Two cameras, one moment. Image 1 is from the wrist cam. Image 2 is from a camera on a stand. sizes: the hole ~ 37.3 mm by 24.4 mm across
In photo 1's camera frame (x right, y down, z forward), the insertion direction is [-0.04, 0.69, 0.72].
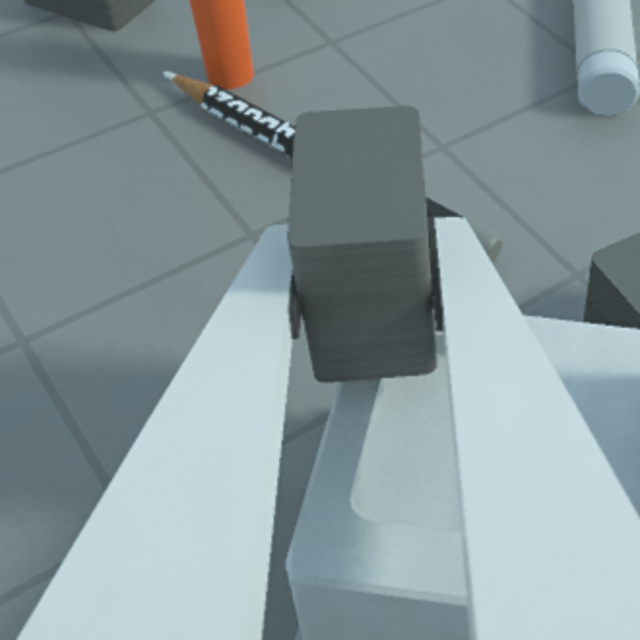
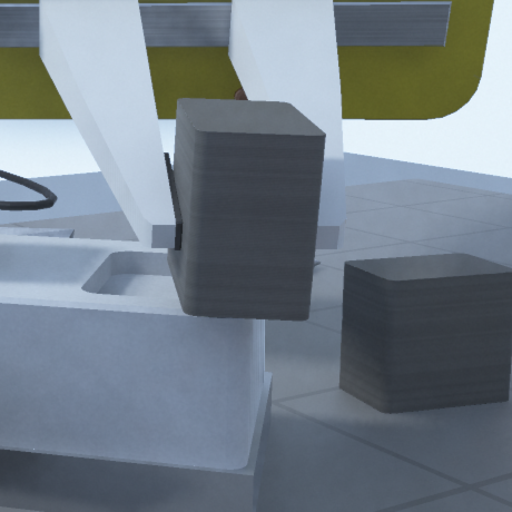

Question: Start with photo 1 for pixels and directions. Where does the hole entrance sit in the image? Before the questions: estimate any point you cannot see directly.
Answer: [444, 425]

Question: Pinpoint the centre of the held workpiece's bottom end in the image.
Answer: [374, 306]

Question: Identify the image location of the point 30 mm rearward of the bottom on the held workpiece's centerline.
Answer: [357, 172]

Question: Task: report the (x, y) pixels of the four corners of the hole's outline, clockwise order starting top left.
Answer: [394, 328], [532, 346], [503, 538], [344, 517]

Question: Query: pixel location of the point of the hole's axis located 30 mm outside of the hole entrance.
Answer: [443, 305]

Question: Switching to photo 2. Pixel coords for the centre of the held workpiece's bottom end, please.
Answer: [233, 287]

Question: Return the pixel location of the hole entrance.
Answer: [158, 273]

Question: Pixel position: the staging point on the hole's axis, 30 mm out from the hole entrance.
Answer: [161, 119]

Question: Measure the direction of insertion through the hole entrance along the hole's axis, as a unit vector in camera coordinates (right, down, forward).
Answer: [0.01, 0.99, 0.15]

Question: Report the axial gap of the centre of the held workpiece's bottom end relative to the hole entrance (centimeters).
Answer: 0.33 cm

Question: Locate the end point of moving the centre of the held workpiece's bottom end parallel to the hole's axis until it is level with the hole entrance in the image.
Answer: [232, 305]

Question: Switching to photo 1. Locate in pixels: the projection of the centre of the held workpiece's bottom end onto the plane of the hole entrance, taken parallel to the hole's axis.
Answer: [375, 318]

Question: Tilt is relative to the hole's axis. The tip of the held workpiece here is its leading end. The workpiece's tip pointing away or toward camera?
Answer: toward

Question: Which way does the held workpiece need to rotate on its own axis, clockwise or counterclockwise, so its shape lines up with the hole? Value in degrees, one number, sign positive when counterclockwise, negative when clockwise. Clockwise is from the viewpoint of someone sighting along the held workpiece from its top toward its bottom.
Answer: -13

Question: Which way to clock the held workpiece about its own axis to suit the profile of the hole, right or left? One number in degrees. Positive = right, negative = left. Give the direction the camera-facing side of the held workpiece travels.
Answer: -13

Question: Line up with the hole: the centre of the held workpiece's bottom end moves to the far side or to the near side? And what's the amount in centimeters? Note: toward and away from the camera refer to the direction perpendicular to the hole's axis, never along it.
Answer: near side, 2.35 cm

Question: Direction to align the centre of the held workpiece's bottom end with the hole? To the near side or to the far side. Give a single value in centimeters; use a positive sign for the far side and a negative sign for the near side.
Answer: -2.35

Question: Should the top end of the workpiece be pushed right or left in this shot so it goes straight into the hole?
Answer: Right.

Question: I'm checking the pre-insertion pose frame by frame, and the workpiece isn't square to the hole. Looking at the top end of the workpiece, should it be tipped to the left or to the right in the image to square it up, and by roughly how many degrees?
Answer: To the right, about 2°

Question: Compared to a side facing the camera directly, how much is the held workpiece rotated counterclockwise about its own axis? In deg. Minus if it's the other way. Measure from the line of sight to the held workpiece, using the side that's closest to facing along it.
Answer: -5

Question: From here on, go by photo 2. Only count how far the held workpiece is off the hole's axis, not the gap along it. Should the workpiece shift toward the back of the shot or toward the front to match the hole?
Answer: Toward the back

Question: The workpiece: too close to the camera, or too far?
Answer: Too close
